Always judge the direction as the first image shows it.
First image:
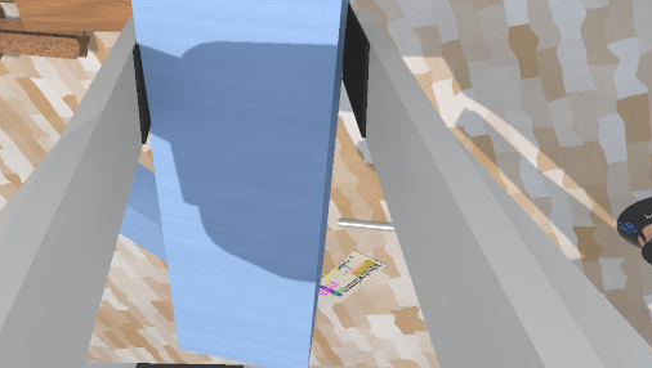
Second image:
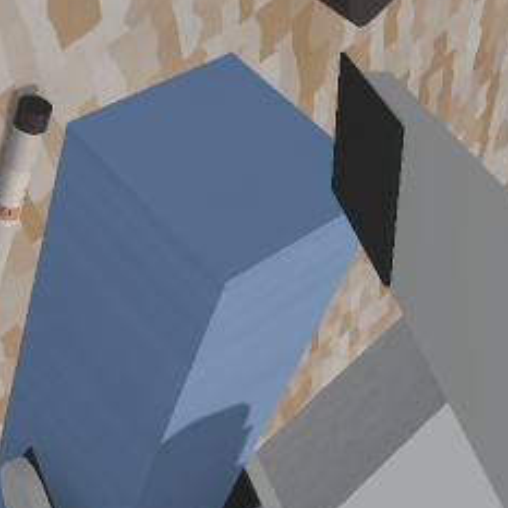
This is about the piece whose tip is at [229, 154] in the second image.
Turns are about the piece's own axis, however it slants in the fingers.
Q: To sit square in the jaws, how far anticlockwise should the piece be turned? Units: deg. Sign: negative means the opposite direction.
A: 13
